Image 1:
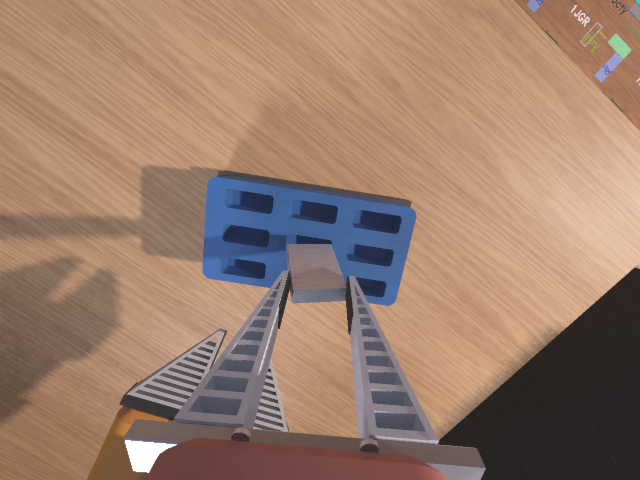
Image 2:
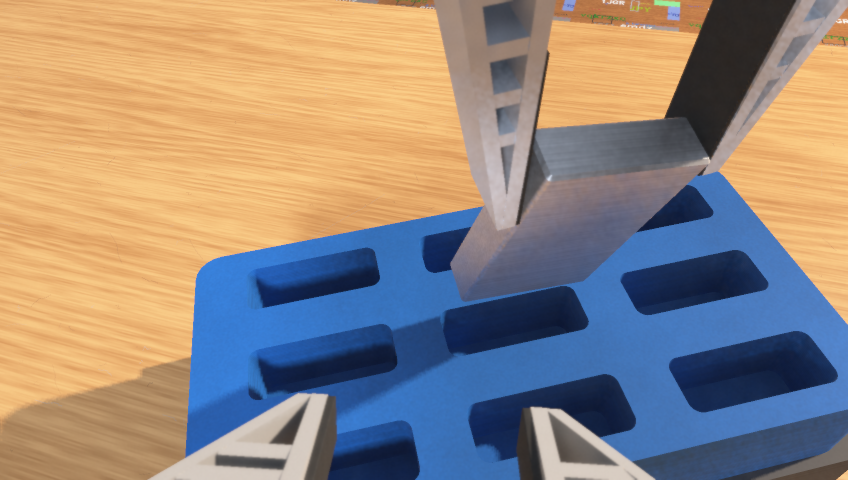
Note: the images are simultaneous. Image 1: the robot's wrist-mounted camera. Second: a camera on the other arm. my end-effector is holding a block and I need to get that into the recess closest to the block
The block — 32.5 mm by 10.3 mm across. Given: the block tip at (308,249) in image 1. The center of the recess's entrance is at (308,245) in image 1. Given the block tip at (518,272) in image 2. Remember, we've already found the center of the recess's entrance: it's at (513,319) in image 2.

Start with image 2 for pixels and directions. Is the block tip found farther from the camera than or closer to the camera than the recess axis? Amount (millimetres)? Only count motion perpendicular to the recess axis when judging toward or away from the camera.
Farther, 2.0 mm

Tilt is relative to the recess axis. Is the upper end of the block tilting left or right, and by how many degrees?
Right, 18 degrees

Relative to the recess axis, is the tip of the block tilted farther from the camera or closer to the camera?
Farther

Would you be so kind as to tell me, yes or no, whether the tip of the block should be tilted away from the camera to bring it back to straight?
No

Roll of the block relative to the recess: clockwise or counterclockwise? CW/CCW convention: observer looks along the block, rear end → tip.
Counterclockwise

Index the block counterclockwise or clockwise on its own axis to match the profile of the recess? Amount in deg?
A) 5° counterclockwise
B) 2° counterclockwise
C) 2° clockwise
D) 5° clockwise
D
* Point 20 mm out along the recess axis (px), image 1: (306,253)
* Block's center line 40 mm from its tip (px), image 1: (317,285)
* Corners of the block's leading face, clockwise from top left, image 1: (287,244), (330,244), (328,254), (286,254)
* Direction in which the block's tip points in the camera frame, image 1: [-0.17, -0.52, 0.84]
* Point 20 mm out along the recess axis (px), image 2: (518,270)
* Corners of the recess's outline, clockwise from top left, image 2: (437,311), (571,283), (592,327), (450,358)
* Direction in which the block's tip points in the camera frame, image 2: [-0.22, 0.48, 0.85]
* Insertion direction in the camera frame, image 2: [0.06, 0.67, 0.74]
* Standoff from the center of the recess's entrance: 16.6 mm
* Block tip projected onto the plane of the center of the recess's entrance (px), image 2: (514,313)
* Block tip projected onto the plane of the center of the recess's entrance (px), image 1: (309,243)
